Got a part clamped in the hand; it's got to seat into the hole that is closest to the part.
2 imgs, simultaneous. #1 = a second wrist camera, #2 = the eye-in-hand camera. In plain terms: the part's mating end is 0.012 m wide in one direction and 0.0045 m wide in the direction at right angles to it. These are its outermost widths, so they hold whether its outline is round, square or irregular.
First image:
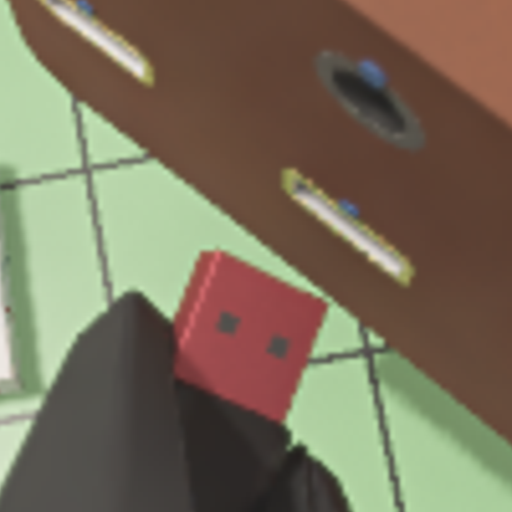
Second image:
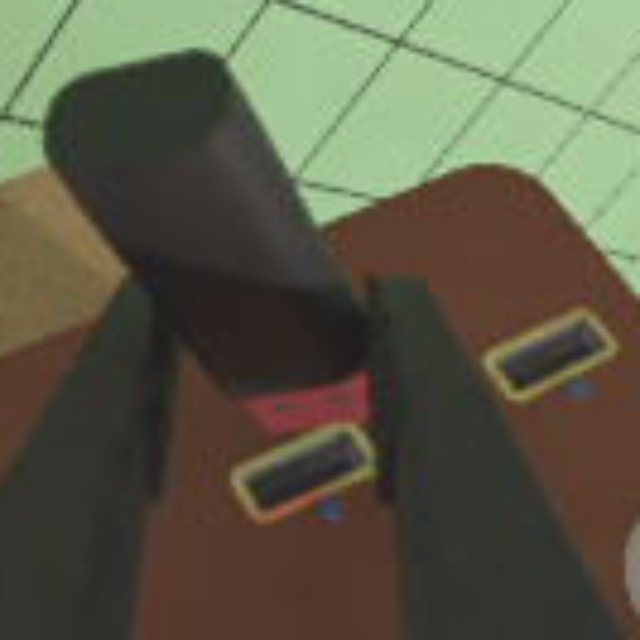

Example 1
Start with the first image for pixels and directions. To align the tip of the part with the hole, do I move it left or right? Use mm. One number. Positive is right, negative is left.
2.6
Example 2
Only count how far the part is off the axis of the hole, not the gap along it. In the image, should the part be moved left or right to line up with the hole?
Right
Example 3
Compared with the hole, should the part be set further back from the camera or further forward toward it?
Further forward
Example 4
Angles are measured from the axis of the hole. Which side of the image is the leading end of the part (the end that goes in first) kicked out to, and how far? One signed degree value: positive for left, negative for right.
19°
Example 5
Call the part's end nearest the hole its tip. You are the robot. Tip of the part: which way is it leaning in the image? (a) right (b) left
b
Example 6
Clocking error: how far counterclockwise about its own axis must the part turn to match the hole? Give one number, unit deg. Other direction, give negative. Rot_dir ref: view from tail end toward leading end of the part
29
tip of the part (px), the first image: [265, 276]
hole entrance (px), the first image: [347, 226]
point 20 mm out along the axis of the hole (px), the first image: [202, 395]
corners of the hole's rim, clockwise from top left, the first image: [293, 175], [403, 262], [399, 276], [292, 192]
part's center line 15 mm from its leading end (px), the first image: [205, 432]
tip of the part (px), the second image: [326, 406]
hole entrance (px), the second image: [305, 470]
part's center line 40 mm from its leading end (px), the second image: [179, 179]
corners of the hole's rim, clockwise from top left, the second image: [239, 476], [346, 427], [370, 464], [261, 514]
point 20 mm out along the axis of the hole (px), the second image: [311, 358]
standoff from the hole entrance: 7.9 mm
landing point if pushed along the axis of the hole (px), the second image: [323, 448]
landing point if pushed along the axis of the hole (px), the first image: [321, 211]
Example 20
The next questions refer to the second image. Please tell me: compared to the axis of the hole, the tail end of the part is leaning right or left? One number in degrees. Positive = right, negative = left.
-18
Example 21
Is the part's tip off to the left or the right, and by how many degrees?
The right, 18°
